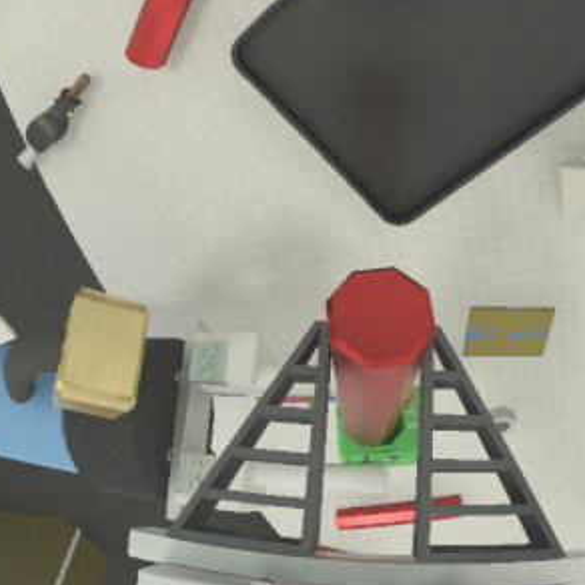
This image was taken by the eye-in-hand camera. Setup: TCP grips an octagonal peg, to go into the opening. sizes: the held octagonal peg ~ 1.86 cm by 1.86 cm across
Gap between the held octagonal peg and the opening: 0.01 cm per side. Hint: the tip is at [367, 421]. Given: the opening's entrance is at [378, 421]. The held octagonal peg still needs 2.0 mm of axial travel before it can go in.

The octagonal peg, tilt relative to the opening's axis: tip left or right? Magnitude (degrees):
Left, 1°

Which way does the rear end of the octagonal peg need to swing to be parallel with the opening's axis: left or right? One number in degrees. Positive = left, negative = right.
1

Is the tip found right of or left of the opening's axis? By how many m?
Left, 0.0042 m

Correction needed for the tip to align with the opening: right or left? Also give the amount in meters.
Right, 0.0042 m

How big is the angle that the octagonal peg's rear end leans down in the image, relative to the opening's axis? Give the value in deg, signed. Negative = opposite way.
-1

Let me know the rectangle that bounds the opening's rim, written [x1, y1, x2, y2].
[353, 396, 404, 446]

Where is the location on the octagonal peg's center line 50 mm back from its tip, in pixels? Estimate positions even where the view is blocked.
[371, 391]

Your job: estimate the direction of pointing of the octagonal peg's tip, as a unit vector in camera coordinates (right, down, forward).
[0.02, 0.43, 0.90]

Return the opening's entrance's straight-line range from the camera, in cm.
19.3 cm

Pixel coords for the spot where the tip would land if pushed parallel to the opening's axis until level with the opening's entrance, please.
[367, 422]

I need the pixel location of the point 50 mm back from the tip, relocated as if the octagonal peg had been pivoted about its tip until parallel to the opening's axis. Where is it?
[367, 394]

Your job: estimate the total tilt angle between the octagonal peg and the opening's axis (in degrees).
2°

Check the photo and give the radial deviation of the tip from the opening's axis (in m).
0.0042 m
